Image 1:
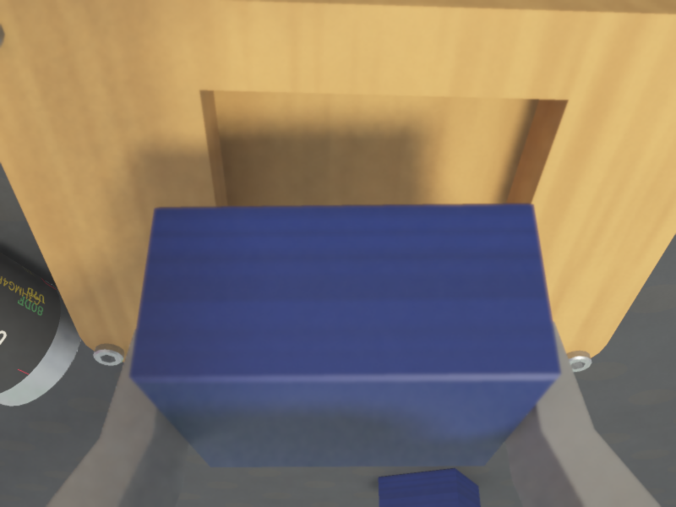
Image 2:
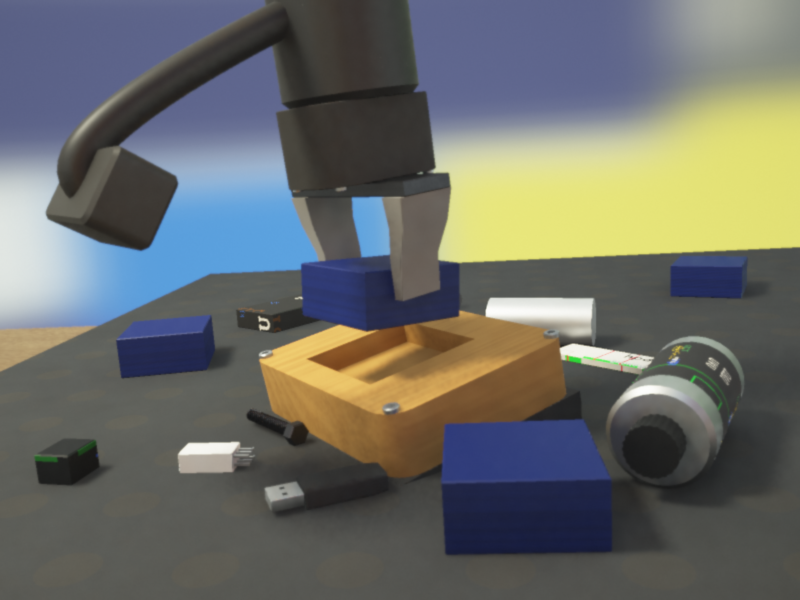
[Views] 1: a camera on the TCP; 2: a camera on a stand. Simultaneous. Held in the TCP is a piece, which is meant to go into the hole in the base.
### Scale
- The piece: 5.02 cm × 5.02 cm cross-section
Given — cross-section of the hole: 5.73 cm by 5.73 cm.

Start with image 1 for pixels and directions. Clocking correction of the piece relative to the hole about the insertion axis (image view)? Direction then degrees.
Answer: CW 3 deg
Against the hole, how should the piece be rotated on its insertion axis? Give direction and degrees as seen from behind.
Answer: Clockwise 3°
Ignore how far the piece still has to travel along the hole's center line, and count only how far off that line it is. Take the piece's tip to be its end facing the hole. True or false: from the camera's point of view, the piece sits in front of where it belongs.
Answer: True
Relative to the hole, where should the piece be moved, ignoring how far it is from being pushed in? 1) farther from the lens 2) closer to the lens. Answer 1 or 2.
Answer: 1
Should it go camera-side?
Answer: No.
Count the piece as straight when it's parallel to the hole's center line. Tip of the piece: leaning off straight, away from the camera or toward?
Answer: Toward
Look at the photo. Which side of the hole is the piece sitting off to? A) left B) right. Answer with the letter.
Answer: A
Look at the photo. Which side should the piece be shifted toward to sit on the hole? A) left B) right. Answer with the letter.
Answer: B
